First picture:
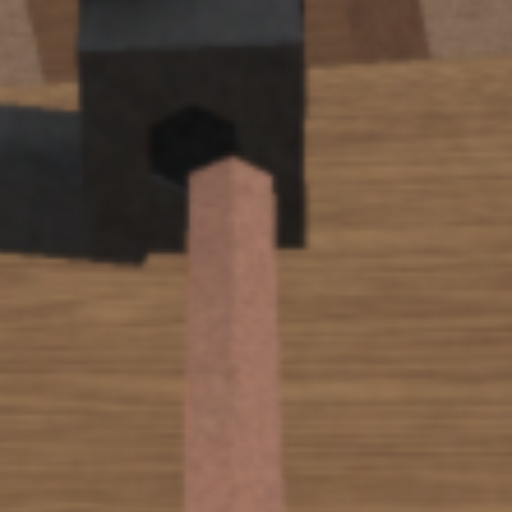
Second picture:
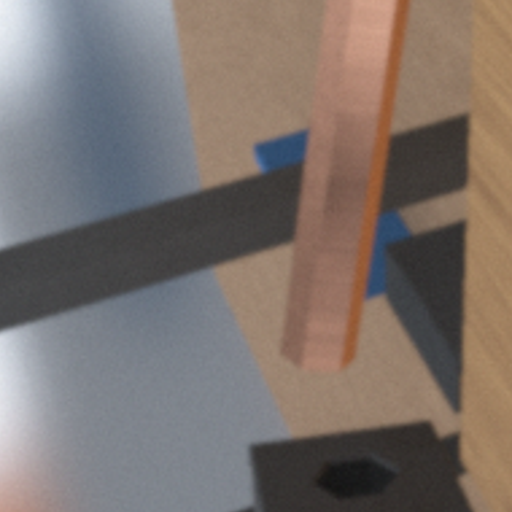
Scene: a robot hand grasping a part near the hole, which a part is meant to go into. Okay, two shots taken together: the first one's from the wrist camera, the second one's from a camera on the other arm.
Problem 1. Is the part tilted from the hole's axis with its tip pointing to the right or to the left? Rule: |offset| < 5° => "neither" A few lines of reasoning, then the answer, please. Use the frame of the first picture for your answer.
Tip at (230, 194)
30 mm back along its center line: (232, 450)
If it were straight, that would be at (238, 390)
The difference has a component of 7.3 px to the left
At about 13.38 px/mm, that's 7.3 / 13.38 = 0.5 mm
Its back end leans asin(0.5 / 30) = 1° that way, so its tip points to the right
=> neither

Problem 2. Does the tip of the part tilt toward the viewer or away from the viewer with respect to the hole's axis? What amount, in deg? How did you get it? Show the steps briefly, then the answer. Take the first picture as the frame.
If it were straight, the part would be seen about 29° from end-on
It's seen about 40° from end-on
Its back end leans 40 - 29 = 11° away from the viewer, so its tip points toward the viewer
=> 11° toward

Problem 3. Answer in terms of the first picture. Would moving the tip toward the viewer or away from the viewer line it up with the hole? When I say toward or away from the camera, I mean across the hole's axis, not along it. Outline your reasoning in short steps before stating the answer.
The first picture: tip at (230, 194), hole at (193, 151)
The second picture: tip at (317, 356), hole at (355, 475)
Let g be the gap along the axis, d the offset away from the first picture's camera, and s the offset to the right in the first picture
s ≈ 3.2 mm
In the first picture it looks 3.7 mm out along the axis: 0.47 g + 0.88 d - 0.01 s = 3.7
In the second picture it looks 13.0 mm out along the axis: 0.85 g + 0.07 d + 0.52 s = 13.0
Solving: g = 13.6 mm, d = -3.0 mm
=> Away
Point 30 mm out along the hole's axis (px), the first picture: (195, 326)
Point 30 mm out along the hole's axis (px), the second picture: (339, 222)
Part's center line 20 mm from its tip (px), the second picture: (342, 183)
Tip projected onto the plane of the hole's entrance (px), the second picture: (325, 464)
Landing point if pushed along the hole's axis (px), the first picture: (227, 122)

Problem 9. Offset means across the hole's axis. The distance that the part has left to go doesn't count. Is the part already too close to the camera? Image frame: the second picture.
No

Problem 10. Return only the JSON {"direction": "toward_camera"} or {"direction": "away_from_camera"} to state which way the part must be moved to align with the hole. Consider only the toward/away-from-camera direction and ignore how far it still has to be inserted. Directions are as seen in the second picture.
{"direction": "toward_camera"}
